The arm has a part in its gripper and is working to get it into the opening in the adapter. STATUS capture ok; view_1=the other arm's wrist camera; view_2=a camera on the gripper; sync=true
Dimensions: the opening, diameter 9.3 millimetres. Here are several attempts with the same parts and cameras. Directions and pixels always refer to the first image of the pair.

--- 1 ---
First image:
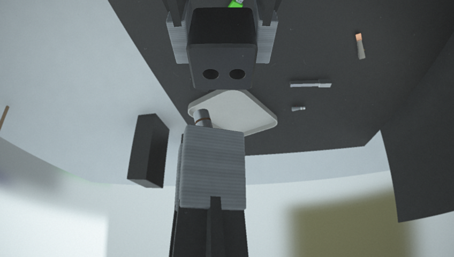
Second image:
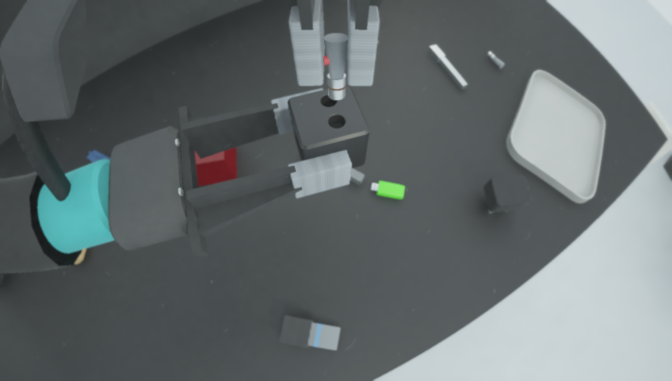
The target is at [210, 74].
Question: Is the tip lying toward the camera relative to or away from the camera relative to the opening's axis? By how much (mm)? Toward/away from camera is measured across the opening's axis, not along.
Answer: toward, 0.6 mm

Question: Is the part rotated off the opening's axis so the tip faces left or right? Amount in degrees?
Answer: left, 16 degrees

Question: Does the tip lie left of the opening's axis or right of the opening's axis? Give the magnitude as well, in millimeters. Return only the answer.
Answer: left, 4.2 mm

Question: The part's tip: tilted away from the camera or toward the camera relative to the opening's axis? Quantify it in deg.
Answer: toward, 3 degrees
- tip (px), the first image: [200, 112]
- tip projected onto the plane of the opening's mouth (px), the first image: [203, 73]
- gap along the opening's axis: 26.2 mm

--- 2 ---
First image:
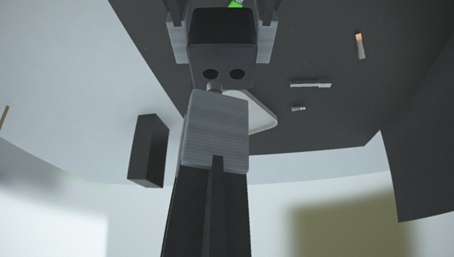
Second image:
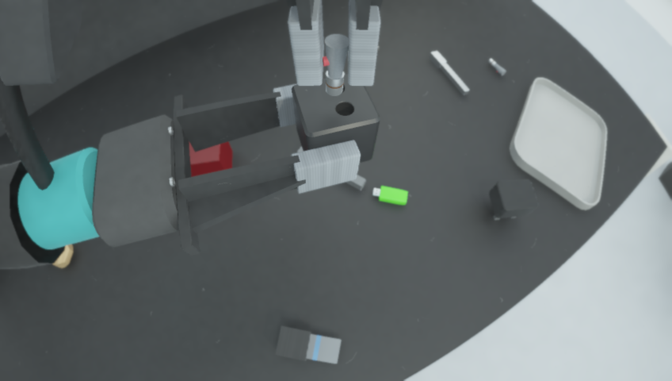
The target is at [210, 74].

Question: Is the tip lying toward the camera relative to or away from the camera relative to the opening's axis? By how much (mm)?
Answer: toward, 5.2 mm

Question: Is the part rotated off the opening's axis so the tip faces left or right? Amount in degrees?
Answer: 0 degrees

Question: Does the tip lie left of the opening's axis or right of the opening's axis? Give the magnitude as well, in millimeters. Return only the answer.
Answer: right, 2.4 mm

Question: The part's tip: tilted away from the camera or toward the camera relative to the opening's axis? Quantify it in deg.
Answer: toward, 2 degrees
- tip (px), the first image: [214, 85]
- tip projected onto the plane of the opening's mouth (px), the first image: [215, 69]
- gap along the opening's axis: 11.7 mm

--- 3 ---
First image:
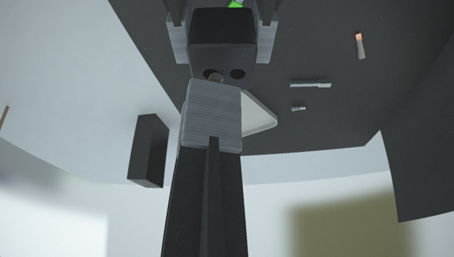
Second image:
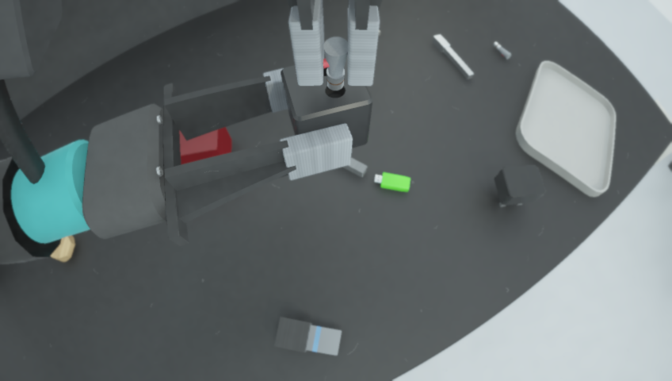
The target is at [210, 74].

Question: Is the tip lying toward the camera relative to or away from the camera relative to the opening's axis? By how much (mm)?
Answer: away, 0.8 mm

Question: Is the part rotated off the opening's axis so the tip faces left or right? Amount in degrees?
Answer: right, 12 degrees

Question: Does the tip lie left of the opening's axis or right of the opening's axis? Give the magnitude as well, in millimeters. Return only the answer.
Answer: right, 3.4 mm

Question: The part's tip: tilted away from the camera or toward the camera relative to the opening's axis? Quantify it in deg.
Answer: away, 1 degree
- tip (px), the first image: [216, 77]
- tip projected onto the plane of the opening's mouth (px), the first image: [216, 75]
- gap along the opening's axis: 1.0 mm

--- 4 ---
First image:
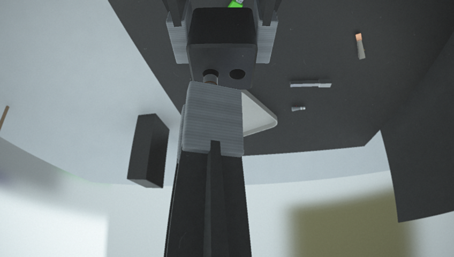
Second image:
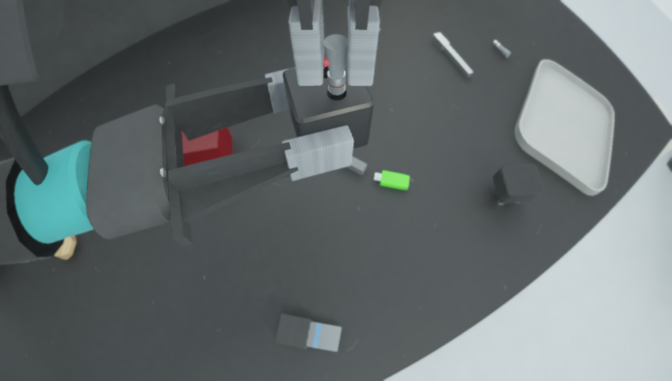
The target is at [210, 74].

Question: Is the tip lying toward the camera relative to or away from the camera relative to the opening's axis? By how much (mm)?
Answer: 0.0 mm

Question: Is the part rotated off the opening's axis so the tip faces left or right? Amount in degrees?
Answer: 0 degrees

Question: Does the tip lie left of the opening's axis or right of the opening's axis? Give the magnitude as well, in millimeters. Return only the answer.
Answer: 0.0 mm

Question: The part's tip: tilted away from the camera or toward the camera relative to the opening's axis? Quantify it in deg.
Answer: 0 degrees
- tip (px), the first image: [210, 78]
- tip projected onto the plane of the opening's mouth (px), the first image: [210, 74]
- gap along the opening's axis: 2.8 mm
